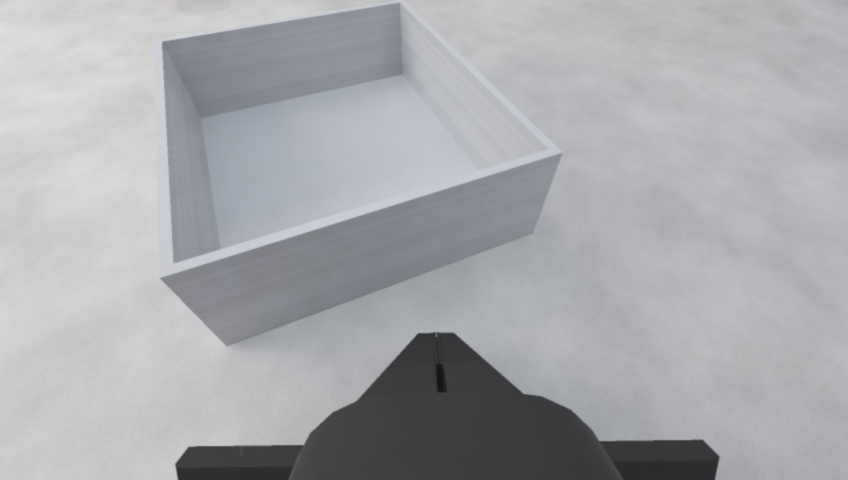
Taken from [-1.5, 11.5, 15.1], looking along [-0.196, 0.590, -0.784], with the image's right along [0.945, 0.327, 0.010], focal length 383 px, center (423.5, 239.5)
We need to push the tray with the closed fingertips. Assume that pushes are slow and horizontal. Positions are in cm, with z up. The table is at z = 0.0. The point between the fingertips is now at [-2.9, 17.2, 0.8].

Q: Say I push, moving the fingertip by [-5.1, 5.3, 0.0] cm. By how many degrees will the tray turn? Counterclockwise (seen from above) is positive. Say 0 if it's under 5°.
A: 0

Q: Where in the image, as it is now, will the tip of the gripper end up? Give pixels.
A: [371, 221]

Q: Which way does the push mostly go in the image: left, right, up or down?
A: up

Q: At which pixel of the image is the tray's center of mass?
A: [338, 145]

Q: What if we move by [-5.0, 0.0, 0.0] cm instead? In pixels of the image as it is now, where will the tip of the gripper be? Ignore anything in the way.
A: [320, 312]

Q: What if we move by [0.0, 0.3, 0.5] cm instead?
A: [438, 339]
